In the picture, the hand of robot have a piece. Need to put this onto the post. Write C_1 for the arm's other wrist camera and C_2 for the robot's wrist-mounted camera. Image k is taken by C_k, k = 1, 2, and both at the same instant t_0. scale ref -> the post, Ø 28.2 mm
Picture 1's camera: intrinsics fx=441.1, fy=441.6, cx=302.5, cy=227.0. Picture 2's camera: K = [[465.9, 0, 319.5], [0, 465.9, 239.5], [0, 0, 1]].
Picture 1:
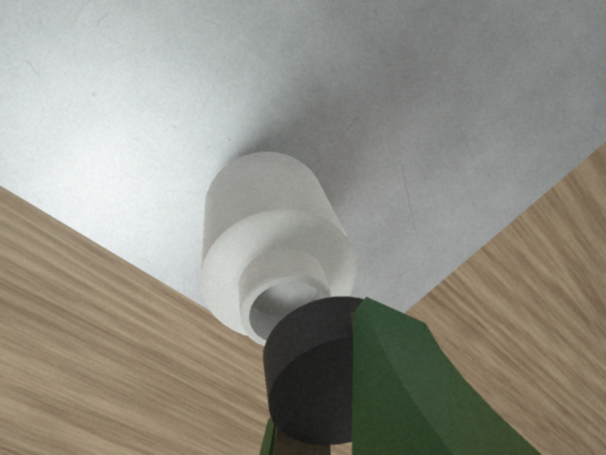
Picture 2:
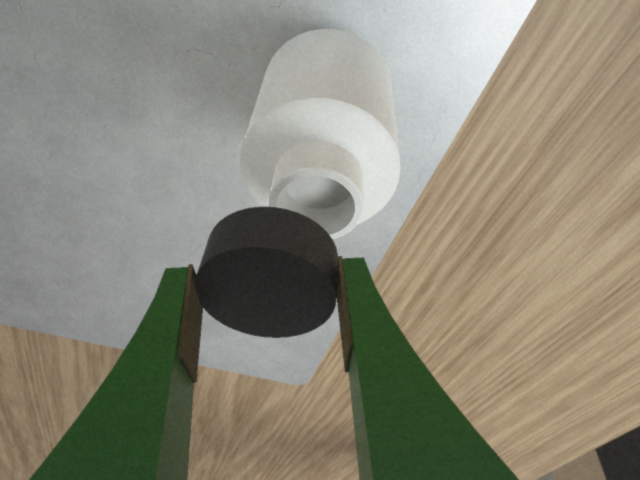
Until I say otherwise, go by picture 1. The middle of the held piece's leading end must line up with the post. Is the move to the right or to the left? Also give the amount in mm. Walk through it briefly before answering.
Leading end at [330, 350], post at [288, 314]
Gap along the axis ≈ 23.4 mm
Pushed straight on, it lands at [312, 292]
Its miss has a component of 29.0 px to the right
Scale that way ≈ 3.43 px/mm
Offset = 29.0 / 3.43 = 8.5 mm
Final answer: left, 8.5 mm

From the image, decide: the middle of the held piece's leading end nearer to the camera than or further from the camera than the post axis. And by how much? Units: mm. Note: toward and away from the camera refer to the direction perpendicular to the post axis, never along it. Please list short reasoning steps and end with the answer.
Picture 1: leading end at [330, 350], post at [288, 314]
Picture 2: leading end at [273, 255], post at [316, 207]
Let g be the gap along the axis, d the offset away from picture 1's camera, and s the offset to the right in picture 1
s ≈ 8.5 mm
In picture 1 it looks 10.8 mm out along the axis: 0.65 g + 0.76 d - 0.04 s = 10.8
In picture 2 it looks 13.3 mm out along the axis: 0.65 g - 0.53 d - 0.55 s = 13.3
Solving: g = 23.3 mm, d = -5.3 mm
Final answer: nearer, 5.3 mm
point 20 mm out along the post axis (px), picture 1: [299, 364]
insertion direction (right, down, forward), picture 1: [-0.17, -0.47, 0.86]
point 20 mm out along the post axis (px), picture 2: [311, 256]
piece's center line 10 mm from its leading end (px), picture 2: [267, 285]
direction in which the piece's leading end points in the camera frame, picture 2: [0.06, -0.69, 0.72]
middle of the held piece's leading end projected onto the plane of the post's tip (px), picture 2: [283, 198]
